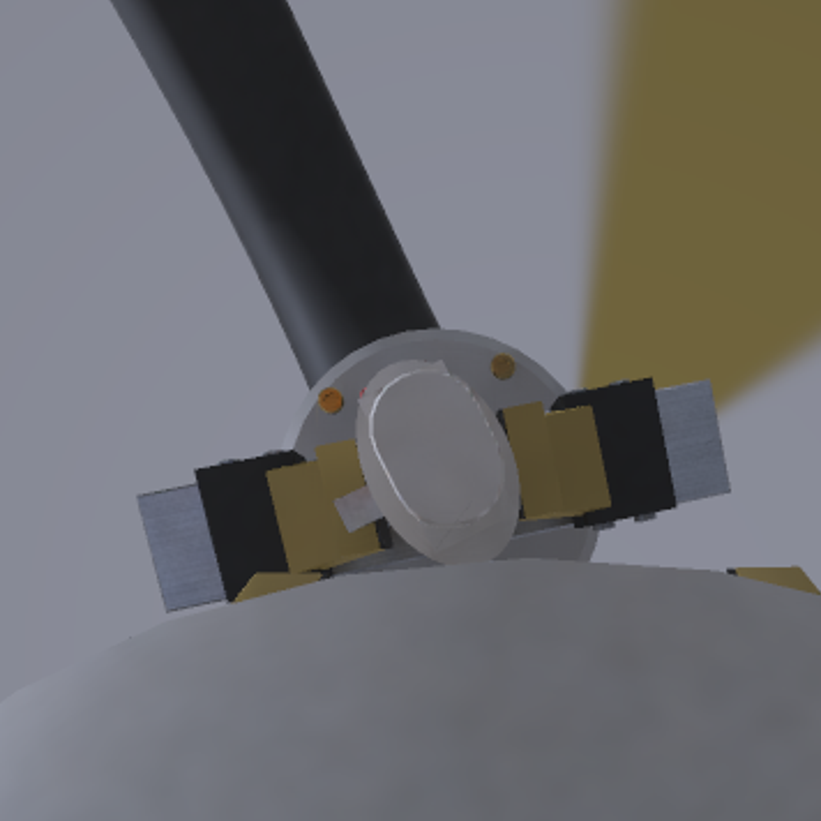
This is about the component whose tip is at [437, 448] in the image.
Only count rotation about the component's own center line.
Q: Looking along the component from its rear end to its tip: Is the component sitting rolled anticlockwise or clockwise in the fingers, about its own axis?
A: Clockwise
